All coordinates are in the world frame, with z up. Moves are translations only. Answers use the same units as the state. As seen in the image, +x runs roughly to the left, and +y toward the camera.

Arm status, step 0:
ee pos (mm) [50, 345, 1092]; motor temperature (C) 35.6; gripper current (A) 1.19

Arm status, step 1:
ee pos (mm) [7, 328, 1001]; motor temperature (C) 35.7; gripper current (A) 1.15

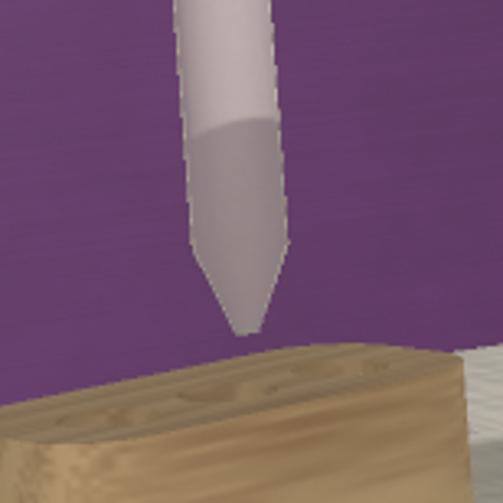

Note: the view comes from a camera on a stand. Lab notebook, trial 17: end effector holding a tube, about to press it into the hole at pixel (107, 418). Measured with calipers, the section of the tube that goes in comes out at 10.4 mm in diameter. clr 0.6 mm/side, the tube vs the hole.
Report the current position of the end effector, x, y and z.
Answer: [7, 328, 1001]
